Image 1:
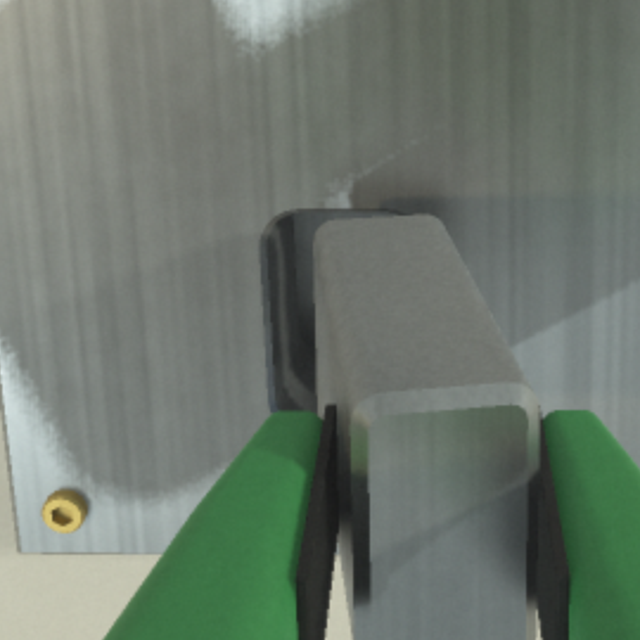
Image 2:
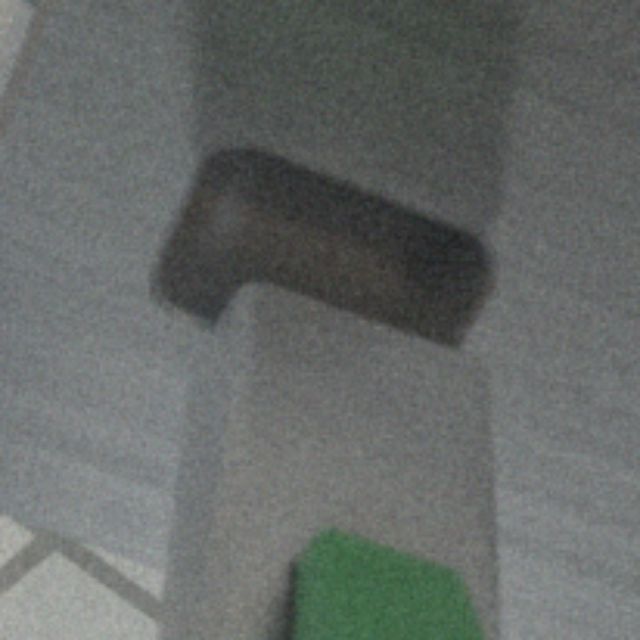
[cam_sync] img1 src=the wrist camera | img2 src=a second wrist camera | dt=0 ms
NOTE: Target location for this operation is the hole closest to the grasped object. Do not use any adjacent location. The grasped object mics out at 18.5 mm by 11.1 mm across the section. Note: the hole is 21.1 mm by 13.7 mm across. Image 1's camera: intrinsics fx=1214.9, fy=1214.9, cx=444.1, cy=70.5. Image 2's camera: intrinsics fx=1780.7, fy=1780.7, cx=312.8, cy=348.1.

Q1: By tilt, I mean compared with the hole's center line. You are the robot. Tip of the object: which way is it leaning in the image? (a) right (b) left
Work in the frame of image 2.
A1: a
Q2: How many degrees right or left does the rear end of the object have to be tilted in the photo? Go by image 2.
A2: 2° right.
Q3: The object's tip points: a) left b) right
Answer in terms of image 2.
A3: b
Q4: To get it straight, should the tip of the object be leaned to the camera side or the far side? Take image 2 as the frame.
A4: Lean it 12° to the far side.
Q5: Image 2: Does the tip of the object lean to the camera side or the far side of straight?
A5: It leans to the camera side, by 12°.
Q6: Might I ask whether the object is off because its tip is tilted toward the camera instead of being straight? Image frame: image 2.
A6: Yes
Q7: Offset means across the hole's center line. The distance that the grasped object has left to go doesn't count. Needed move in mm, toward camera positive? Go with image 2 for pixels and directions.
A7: 4.3 mm
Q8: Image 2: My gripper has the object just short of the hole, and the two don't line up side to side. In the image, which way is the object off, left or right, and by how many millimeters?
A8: Right, 1.2 mm
